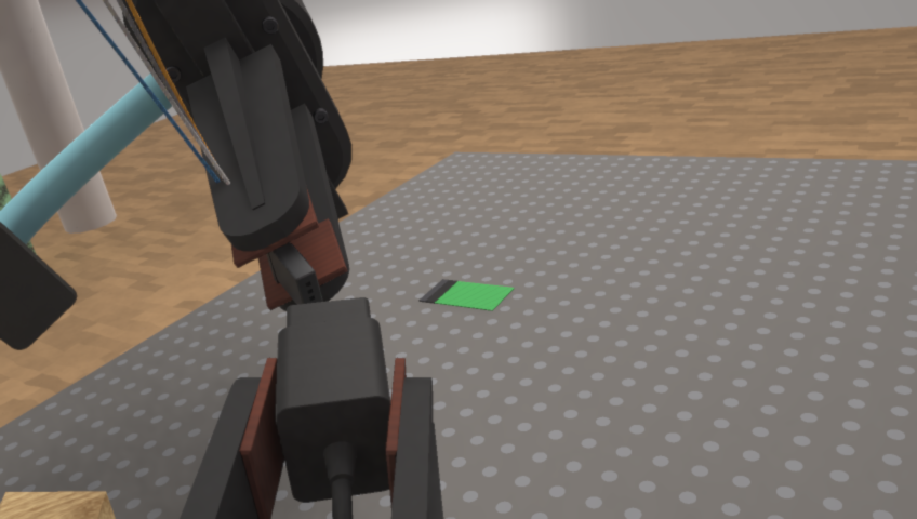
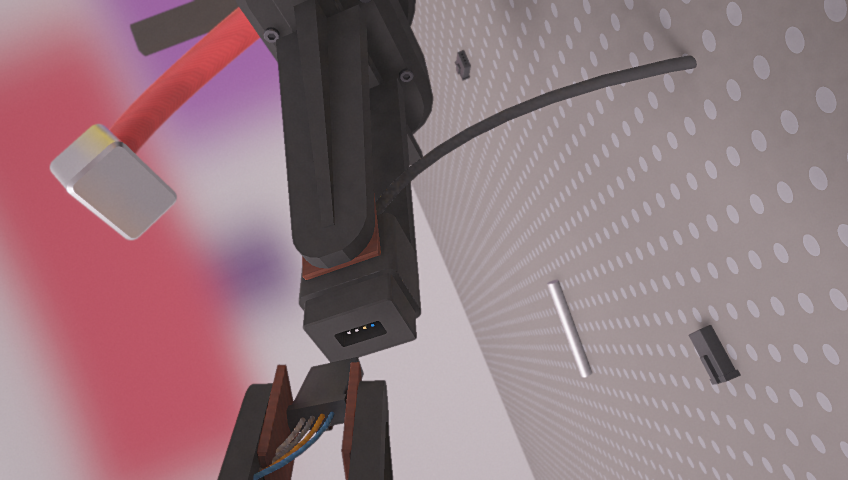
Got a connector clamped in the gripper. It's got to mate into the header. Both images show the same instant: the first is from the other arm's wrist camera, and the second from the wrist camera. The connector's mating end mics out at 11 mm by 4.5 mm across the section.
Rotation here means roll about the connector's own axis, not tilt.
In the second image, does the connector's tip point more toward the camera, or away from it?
away
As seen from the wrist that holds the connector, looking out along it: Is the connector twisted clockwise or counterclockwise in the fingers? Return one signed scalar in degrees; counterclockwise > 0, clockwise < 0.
+14
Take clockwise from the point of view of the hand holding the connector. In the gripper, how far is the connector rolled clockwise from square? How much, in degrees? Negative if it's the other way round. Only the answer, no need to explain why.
-14
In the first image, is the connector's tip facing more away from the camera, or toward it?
toward
